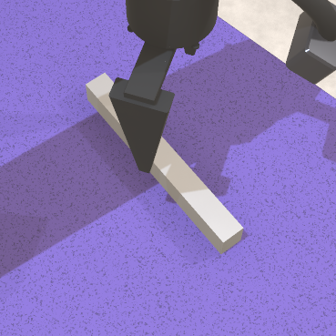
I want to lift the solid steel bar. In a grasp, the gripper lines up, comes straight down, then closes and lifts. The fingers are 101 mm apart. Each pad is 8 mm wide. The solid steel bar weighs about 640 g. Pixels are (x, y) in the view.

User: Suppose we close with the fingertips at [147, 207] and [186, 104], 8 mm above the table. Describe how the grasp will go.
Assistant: It slips out of the fingers as they lift.
